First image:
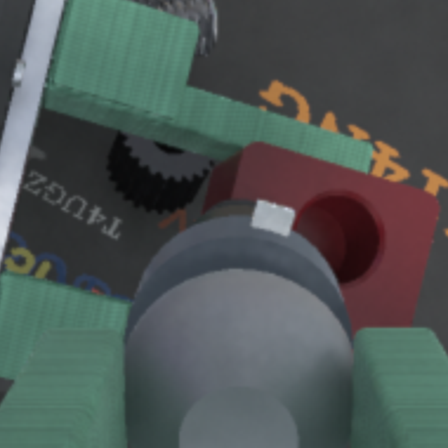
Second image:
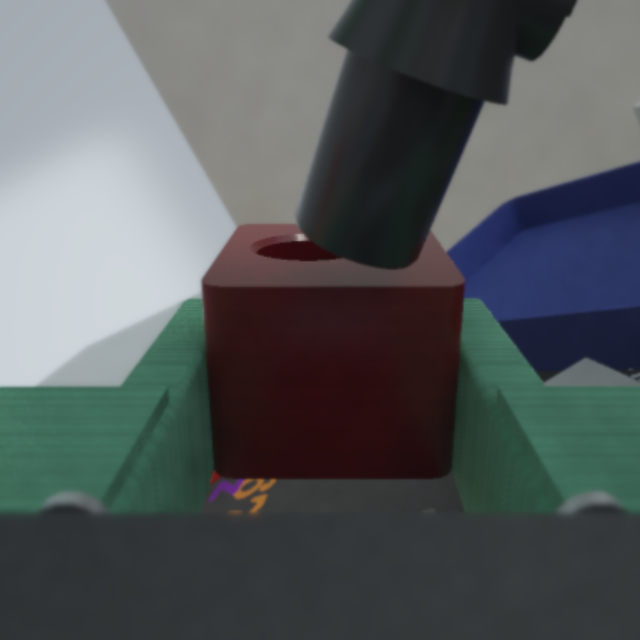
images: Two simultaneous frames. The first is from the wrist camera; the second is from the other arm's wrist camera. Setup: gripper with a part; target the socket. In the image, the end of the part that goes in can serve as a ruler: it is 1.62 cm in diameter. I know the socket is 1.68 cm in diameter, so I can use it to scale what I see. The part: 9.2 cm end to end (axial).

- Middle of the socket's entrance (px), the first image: (339, 239)
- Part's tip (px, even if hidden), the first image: (238, 243)
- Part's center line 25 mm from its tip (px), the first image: (238, 276)
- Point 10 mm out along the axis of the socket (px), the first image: (356, 235)
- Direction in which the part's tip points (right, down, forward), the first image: [0.00, -0.33, 0.94]
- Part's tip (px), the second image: (355, 238)
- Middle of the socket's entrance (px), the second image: (310, 246)
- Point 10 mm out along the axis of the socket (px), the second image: (309, 180)
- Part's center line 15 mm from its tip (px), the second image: (399, 120)
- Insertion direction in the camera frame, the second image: [0.00, 0.94, 0.34]
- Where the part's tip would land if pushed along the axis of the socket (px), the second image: (355, 281)
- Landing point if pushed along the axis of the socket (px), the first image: (231, 245)
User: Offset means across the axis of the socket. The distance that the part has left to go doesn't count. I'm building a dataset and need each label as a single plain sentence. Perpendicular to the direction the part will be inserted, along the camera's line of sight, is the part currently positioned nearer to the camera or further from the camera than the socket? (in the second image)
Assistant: It is positioned nearer to the camera.
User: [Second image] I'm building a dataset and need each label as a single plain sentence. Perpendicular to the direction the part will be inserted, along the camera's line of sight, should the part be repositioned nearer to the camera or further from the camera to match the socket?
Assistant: It should be repositioned further from the camera.
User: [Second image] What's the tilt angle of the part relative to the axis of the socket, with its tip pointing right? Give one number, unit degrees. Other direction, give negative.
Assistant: -18.4
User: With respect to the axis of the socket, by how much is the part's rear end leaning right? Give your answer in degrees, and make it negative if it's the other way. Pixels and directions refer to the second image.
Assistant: 18.4
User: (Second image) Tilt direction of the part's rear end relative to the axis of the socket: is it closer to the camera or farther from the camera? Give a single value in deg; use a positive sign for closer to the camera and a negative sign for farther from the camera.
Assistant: 8.9
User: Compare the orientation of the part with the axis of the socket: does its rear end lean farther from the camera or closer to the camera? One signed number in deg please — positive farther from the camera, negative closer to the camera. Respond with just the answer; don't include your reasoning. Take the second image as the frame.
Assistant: -8.9
